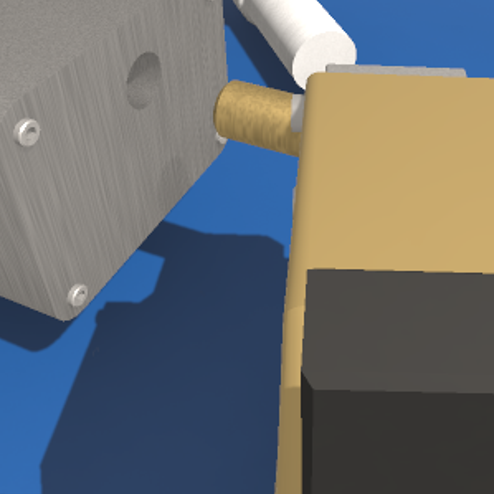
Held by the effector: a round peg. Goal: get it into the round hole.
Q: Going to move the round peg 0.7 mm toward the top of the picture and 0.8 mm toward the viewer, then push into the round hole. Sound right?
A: No. That move goes the wrong way. Move the round peg 0.7 mm toward the top of the picture and 0.8 mm away from the viewer. Then slide it straight in.
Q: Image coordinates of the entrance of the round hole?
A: (144, 80)
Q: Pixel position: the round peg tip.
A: (224, 107)
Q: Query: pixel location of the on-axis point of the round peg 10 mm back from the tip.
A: (274, 120)
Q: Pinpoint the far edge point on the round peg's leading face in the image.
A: (233, 109)
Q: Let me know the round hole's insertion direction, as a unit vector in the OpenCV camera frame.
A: [-0.93, -0.27, 0.25]
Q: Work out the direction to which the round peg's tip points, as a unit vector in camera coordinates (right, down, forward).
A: [-0.94, -0.25, 0.23]
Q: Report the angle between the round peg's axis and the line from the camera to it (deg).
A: 66 degrees
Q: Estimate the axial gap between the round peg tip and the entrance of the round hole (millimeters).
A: 18.0 mm
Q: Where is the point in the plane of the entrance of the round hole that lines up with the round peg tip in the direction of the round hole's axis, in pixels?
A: (141, 83)
